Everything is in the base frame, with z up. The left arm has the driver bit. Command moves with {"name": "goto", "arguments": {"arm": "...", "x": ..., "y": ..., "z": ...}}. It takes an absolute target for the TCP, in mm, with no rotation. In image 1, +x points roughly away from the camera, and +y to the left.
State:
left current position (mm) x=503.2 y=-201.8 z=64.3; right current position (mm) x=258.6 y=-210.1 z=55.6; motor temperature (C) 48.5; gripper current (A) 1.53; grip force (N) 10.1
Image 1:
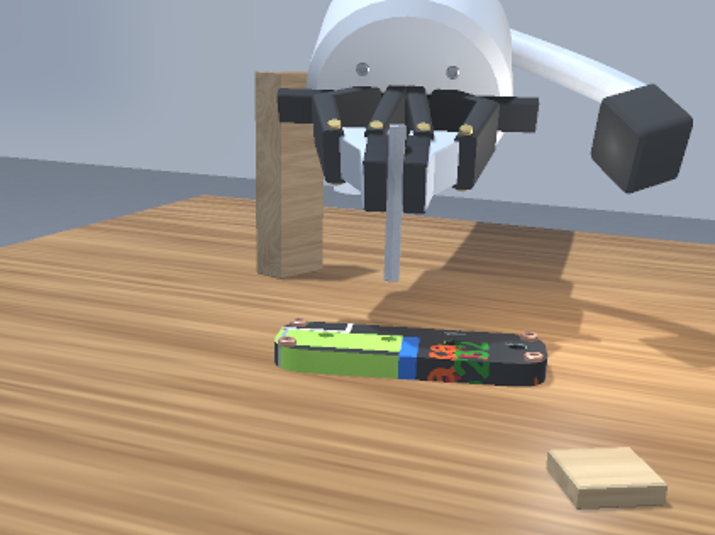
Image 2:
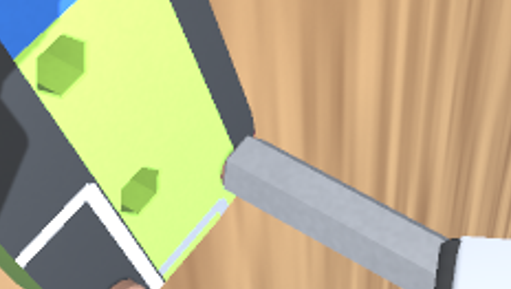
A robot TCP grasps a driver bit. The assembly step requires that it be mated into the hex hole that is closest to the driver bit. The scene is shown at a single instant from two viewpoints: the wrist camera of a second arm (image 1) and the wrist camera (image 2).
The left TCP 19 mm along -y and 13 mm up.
{"name": "goto", "arguments": {"arm": "left", "x": 503.2, "y": -220.8, "z": 77.3}}
